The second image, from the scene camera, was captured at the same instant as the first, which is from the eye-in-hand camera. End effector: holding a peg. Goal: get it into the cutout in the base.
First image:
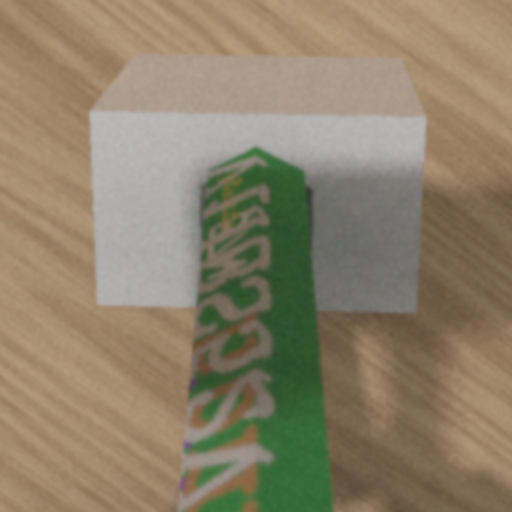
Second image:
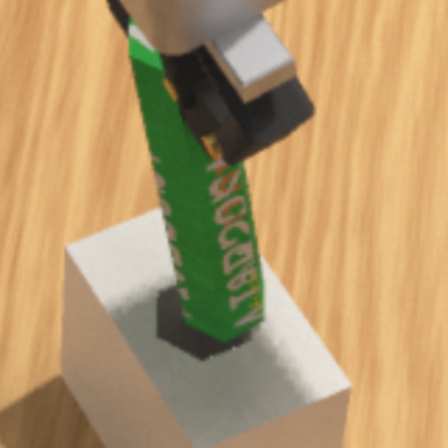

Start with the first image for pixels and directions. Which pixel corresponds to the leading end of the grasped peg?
[255, 194]

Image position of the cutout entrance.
[256, 217]

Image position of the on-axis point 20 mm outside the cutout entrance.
[250, 262]

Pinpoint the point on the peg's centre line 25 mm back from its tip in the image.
[255, 277]

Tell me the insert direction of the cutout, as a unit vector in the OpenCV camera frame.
[0.05, -0.26, 0.96]

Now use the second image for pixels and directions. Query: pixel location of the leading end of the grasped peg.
[224, 301]

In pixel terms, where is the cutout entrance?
[203, 315]

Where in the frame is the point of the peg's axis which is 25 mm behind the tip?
[214, 246]

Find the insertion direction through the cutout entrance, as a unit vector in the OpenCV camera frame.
[0.00, 0.71, 0.70]

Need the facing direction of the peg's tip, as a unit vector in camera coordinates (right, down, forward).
[0.16, 0.60, 0.78]

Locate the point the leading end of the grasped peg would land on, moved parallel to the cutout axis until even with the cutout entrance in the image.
[224, 307]

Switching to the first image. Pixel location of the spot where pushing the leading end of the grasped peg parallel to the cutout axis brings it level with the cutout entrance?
[256, 190]

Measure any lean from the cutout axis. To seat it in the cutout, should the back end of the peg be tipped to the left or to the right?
left

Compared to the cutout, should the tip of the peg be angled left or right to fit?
Right.

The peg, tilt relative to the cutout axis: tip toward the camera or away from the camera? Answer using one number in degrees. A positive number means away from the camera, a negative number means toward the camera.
-11

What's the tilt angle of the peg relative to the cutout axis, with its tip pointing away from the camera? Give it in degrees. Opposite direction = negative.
-11

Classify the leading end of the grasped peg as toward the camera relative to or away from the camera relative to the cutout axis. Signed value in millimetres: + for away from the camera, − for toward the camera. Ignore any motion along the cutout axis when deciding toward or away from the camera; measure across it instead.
-5.3

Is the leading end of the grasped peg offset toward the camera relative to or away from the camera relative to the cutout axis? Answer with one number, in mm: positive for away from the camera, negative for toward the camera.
-5.3

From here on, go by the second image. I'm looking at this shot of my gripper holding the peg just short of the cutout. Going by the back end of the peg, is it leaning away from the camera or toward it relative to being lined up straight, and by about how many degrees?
Toward the camera, 9°
